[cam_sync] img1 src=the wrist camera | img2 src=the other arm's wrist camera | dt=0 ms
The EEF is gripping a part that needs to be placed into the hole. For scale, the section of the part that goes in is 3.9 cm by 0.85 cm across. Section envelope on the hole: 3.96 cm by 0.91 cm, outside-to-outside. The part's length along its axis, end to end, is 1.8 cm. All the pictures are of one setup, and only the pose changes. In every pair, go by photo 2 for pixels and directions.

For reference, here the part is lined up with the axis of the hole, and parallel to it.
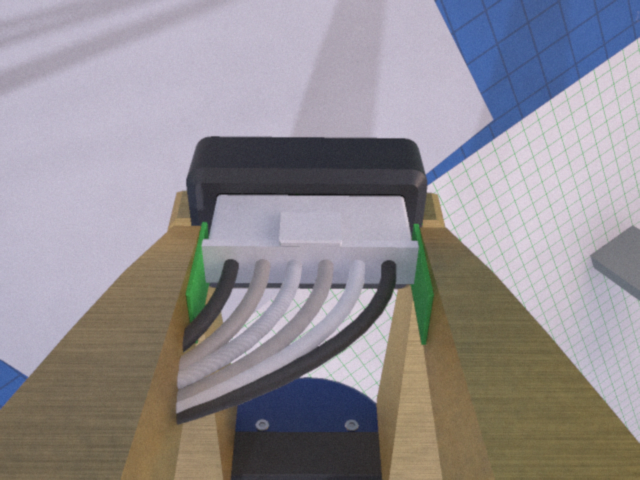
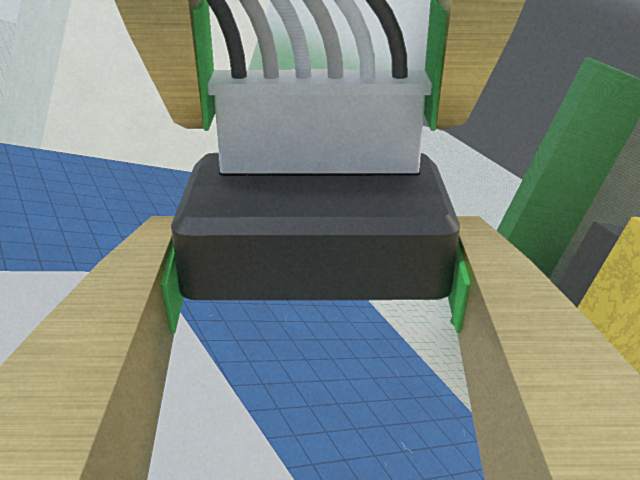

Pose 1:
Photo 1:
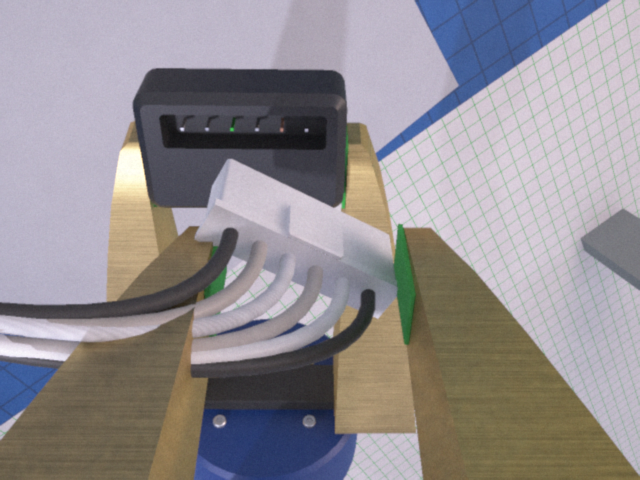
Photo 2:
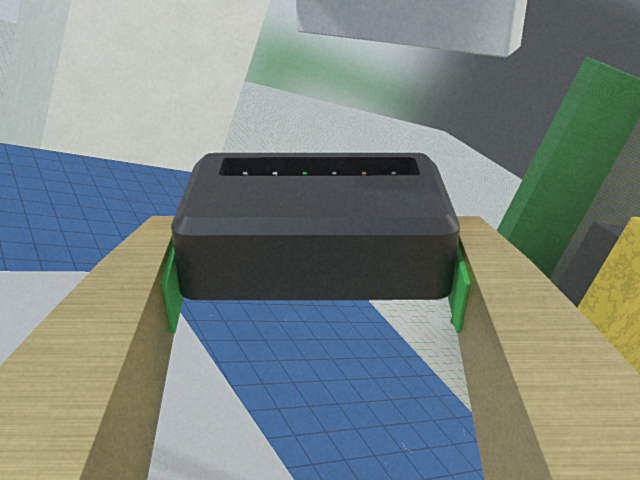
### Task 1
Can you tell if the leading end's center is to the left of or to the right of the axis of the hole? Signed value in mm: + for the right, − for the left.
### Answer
14.8
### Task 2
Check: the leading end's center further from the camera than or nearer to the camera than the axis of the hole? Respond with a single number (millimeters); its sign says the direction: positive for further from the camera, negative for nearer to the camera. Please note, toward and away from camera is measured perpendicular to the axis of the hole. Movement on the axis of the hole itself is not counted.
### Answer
-3.6
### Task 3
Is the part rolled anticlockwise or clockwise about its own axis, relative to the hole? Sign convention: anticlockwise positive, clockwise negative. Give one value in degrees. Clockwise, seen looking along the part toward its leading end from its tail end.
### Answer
-29
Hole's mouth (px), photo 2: [319, 166]
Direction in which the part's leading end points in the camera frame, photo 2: [0.00, 0.87, 0.49]
